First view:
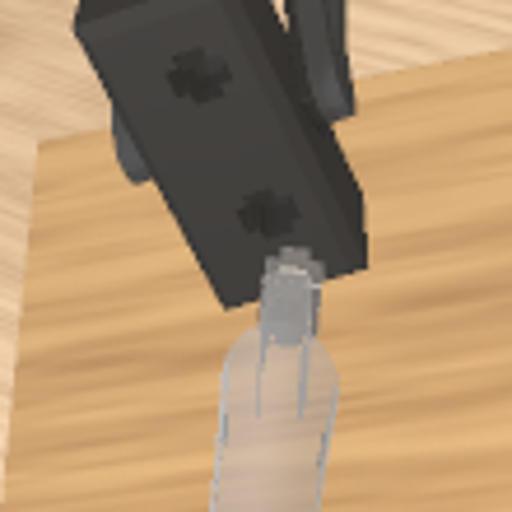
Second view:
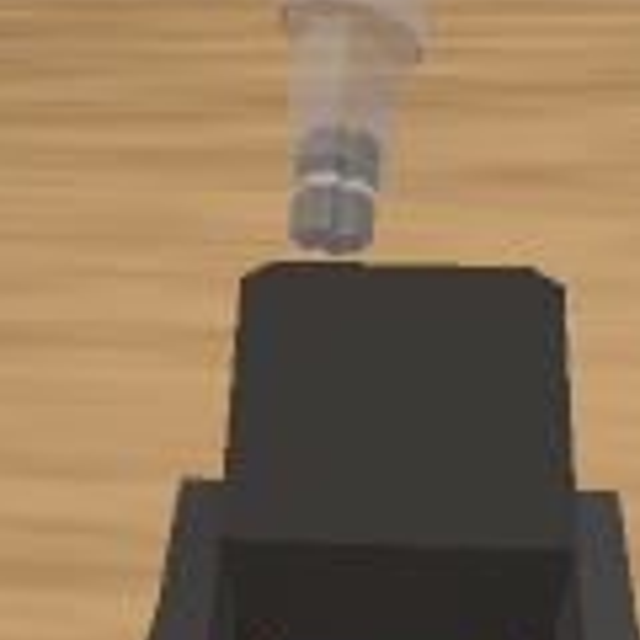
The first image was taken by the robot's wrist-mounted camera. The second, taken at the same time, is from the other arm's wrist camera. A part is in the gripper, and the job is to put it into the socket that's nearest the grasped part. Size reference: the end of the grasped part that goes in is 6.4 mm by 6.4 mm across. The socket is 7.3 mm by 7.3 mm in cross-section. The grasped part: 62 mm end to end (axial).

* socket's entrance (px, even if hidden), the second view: (374, 417)
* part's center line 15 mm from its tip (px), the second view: (348, 69)
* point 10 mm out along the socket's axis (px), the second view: (377, 284)
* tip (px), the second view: (329, 242)
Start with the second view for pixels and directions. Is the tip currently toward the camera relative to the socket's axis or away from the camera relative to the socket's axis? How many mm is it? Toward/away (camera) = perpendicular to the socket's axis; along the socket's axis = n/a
1.3 mm toward
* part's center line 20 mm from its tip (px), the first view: (277, 404)
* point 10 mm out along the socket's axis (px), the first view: (267, 271)
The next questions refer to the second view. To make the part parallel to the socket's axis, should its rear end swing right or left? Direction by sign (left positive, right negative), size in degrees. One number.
+3.7
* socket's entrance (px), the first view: (268, 214)
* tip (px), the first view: (294, 269)
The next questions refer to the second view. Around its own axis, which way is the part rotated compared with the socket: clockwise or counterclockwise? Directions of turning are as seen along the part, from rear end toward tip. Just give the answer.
clockwise
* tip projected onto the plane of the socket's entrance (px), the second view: (321, 409)
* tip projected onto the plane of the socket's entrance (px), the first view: (294, 196)
